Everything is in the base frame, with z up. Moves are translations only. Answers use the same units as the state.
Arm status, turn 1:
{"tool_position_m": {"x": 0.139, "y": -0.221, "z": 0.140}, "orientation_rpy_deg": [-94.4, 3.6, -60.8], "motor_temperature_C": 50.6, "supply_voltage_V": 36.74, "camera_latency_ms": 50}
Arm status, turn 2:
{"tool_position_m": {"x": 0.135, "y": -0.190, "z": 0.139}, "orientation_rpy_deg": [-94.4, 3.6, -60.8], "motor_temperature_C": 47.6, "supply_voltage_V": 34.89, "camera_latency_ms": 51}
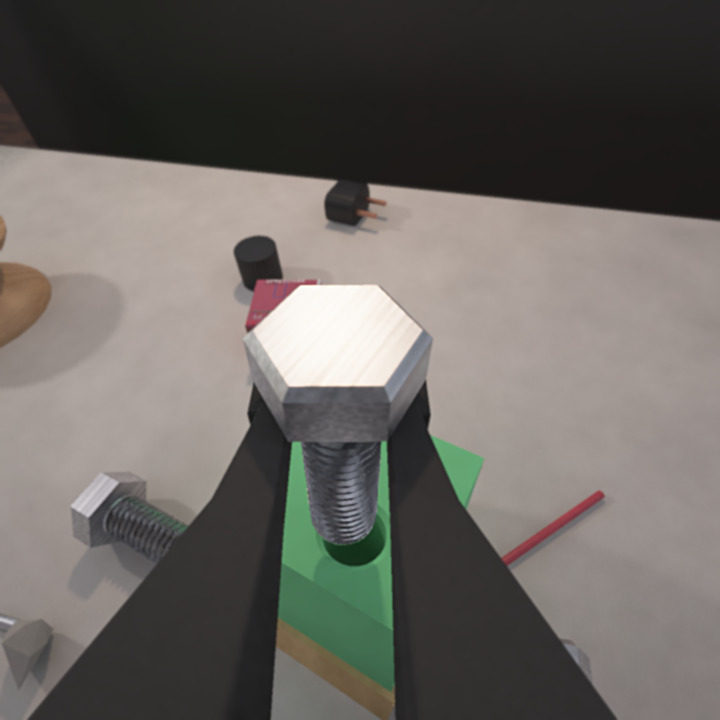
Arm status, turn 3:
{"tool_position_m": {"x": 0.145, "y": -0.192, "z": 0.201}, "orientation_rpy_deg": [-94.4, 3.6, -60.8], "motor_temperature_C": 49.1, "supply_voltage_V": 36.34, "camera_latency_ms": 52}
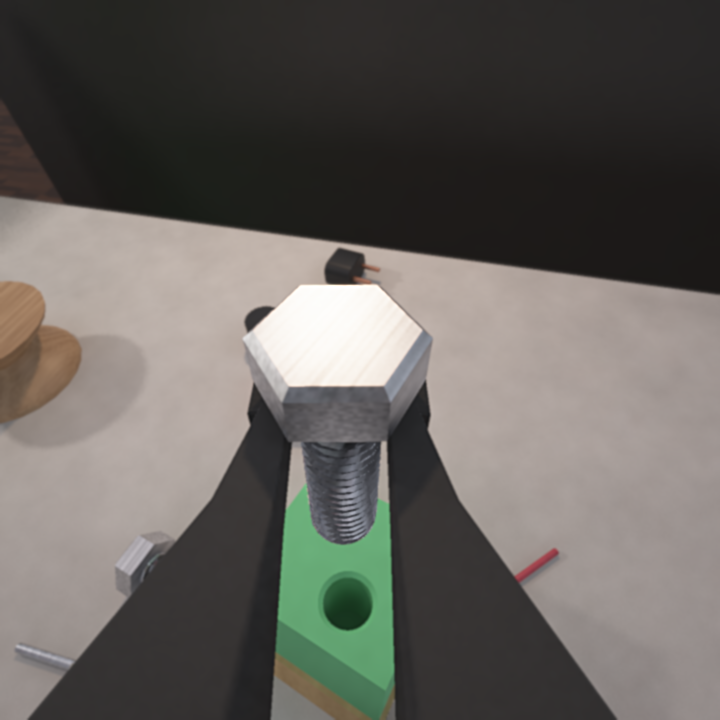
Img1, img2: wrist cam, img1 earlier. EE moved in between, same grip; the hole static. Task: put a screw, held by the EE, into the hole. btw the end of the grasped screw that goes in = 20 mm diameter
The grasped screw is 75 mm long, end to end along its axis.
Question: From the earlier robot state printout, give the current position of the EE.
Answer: {"x": 0.145, "y": -0.192, "z": 0.201}
